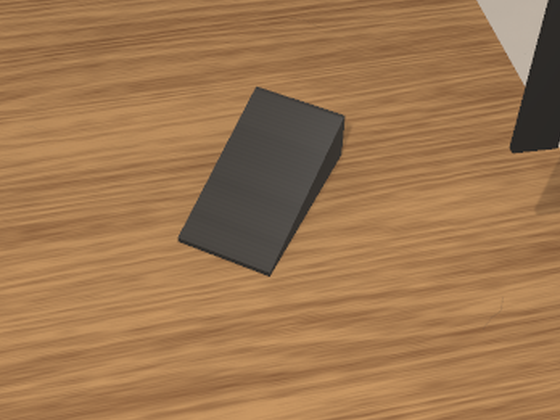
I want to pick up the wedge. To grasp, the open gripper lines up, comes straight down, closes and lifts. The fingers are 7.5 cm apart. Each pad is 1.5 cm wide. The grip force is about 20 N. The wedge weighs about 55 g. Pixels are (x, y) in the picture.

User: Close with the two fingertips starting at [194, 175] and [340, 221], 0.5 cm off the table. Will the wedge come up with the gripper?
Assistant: Yes
